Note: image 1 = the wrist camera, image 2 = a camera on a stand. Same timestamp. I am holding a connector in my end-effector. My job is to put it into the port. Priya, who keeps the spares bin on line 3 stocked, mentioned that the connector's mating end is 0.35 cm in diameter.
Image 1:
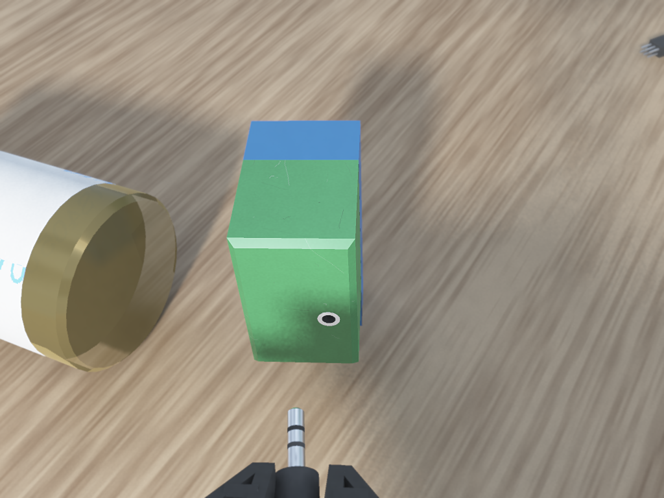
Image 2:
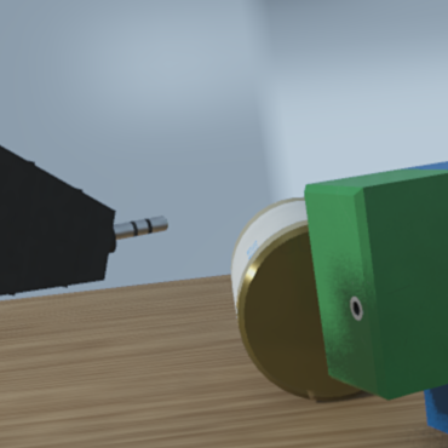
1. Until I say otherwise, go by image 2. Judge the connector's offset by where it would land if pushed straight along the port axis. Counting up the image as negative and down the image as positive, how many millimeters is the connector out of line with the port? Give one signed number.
-29 mm
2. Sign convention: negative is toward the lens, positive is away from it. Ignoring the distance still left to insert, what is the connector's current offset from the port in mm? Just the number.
-2
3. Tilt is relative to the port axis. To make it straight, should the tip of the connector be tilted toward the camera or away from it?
The tip should be tilted 5° toward the camera.
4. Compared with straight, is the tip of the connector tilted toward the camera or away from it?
The tip is tilted 5° away from the camera.
